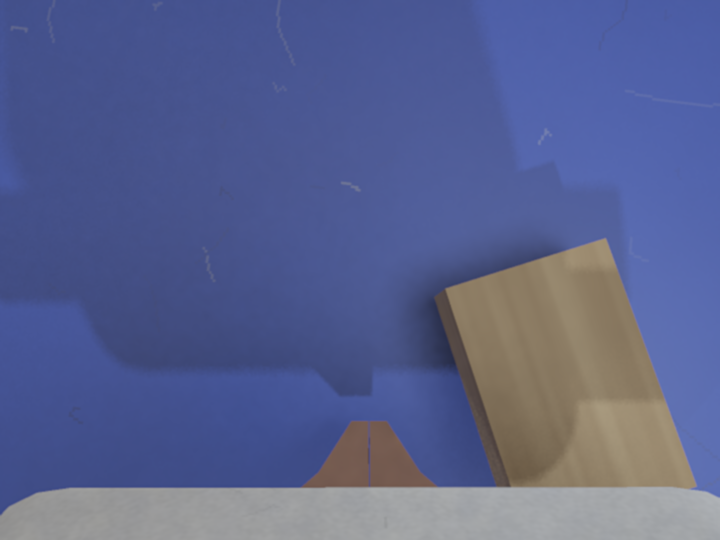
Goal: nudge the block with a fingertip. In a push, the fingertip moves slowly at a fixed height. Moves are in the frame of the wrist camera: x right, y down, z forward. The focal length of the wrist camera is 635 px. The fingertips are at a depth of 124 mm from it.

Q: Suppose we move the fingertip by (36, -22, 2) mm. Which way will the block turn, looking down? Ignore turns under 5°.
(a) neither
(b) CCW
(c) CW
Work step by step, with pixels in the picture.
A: The push goes from (369, 442) to (547, 326).
In the picture, it goes mostly right.
The center of mass is at (552, 382). Projected to the push's height, it's at (558, 383).
The push's line passes above the center of mass.
Pushing right, above the center of mass, turns it clockwise.
Answer: c
